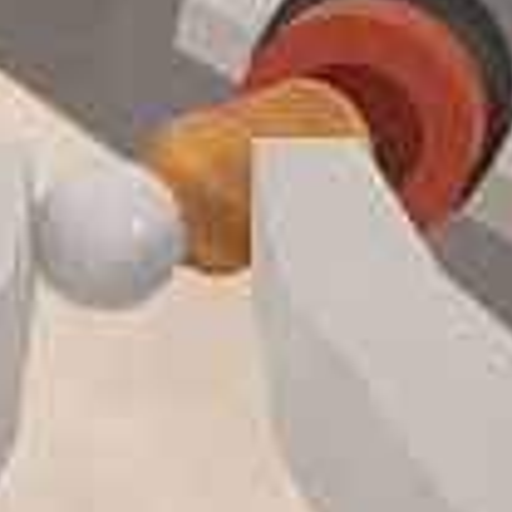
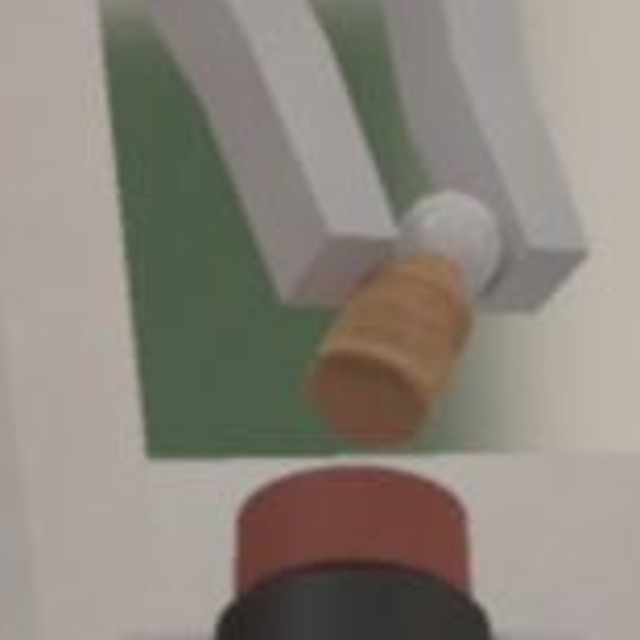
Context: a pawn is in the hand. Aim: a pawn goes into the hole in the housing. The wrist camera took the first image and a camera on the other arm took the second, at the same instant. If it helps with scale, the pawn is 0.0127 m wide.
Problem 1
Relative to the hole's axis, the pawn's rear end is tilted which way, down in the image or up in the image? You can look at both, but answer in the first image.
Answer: Down

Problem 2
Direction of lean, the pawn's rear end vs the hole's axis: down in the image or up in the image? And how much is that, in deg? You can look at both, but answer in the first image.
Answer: Down, 2 deg

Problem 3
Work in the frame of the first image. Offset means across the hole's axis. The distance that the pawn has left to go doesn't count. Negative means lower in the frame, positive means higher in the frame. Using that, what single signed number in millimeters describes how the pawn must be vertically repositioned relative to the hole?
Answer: -2 mm

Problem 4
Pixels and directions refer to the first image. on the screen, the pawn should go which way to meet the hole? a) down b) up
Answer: a

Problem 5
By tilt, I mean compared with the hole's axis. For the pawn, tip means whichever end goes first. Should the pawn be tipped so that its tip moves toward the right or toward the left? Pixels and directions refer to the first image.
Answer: Its tip should move toward the left.

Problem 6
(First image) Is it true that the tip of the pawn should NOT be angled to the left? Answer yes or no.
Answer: no

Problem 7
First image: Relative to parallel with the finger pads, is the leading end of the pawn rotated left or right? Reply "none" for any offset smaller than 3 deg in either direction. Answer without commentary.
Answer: Right
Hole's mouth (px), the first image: (350, 134)
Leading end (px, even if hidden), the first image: (315, 152)
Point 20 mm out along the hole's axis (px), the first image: (305, 196)
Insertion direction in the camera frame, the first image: [0.30, -0.14, 0.94]
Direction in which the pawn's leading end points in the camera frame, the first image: [0.67, -0.14, 0.73]
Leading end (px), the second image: (364, 401)
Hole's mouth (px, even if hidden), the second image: (352, 526)
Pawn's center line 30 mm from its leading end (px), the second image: (458, 227)
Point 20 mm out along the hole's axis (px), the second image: (350, 353)
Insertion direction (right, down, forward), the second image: [0.00, 0.86, -0.51]
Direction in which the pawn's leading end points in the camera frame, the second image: [-0.36, 0.67, -0.65]
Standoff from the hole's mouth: 1.3 cm
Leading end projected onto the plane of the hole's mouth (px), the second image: (366, 518)
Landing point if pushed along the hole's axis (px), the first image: (343, 114)

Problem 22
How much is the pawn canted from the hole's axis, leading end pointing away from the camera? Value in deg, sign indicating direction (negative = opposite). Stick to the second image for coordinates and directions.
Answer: -13

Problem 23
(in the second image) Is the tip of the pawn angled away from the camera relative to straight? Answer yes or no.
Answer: no

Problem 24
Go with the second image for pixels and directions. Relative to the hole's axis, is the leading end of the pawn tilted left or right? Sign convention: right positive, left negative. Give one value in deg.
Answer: -21

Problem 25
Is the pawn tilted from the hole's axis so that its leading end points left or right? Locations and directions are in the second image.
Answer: Left
